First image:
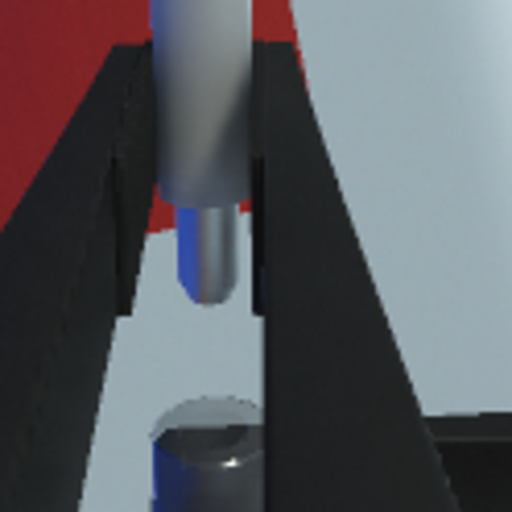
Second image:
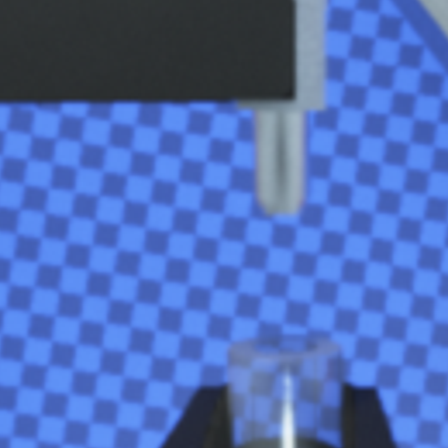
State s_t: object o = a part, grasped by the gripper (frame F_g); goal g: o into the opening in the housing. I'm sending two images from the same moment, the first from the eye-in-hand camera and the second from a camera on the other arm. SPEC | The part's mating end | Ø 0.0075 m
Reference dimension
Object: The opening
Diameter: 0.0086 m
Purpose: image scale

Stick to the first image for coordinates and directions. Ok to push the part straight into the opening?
Yes. It's lined up and straight, so guide it straight in.
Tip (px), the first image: [210, 295]
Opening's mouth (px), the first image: [214, 428]
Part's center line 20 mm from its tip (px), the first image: [205, 136]
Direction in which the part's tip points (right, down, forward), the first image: [0.02, 0.98, 0.21]
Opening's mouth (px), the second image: [284, 346]
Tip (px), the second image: [282, 213]
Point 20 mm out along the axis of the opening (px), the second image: [283, 195]
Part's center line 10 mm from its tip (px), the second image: [281, 136]
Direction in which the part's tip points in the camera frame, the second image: [0.00, 0.99, 0.16]
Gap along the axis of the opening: 17.7 mm
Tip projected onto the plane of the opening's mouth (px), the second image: [283, 346]
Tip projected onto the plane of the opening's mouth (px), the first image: [213, 429]
